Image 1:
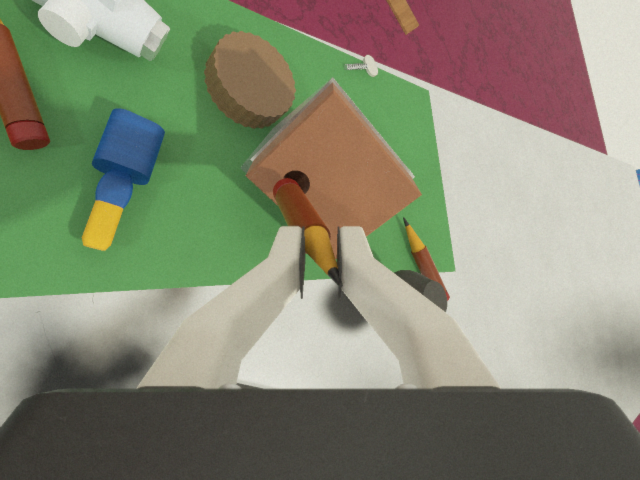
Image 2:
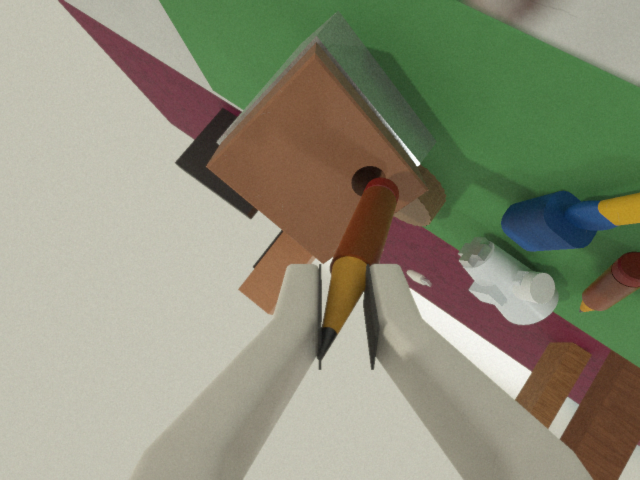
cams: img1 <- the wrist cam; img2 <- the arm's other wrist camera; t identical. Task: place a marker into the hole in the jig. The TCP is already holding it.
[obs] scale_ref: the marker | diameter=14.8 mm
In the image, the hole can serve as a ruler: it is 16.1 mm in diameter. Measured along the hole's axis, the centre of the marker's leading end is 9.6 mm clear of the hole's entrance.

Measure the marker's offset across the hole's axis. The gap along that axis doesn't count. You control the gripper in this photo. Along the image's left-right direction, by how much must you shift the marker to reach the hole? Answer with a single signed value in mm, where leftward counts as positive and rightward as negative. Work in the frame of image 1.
-5 mm
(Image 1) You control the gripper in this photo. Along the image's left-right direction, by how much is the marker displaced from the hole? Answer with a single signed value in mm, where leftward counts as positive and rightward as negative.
+5 mm
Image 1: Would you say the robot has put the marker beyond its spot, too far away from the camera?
Yes
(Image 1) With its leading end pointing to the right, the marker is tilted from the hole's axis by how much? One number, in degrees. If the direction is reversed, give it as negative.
-17.0
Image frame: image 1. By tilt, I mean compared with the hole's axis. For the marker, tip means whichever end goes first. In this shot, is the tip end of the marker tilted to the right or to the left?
It's tilted to the left.
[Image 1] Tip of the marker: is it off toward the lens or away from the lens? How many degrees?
Away from the lens, 4.3°
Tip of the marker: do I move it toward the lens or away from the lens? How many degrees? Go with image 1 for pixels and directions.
Toward the lens, 4.3°
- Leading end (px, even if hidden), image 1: [285, 190]
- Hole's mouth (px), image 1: [295, 183]
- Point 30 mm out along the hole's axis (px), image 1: [291, 206]
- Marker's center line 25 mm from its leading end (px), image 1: [296, 209]
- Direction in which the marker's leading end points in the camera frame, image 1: [-0.30, -0.49, 0.82]
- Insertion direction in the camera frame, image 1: [0.00, -0.51, 0.86]
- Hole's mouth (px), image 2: [368, 182]
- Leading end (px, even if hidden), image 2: [382, 192]
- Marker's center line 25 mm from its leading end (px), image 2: [370, 222]
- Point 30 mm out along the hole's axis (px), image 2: [376, 217]
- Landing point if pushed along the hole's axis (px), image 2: [379, 182]
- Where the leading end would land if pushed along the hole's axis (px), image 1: [287, 183]
